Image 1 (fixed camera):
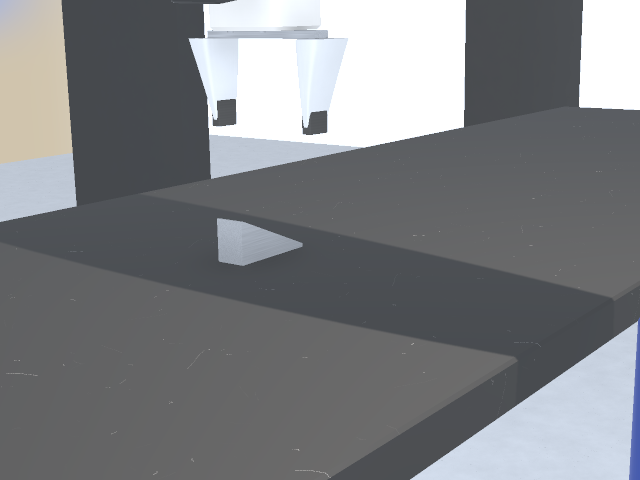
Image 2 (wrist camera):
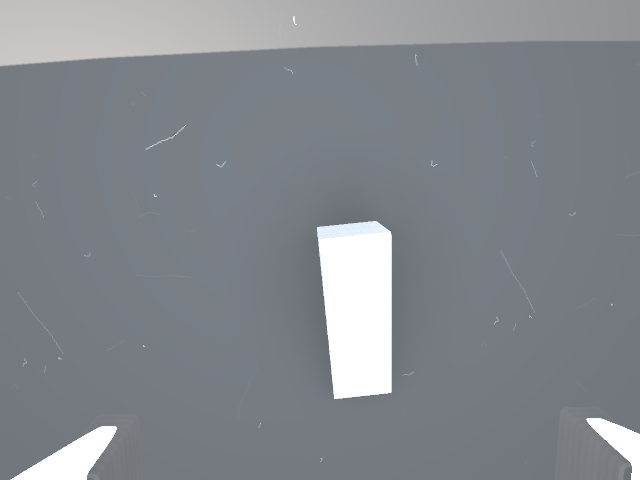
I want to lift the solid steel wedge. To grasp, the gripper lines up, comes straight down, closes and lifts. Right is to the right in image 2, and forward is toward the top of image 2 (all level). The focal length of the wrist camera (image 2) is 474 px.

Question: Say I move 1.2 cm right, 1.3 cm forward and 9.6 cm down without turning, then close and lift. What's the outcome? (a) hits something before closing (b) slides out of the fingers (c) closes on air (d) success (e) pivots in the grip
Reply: d
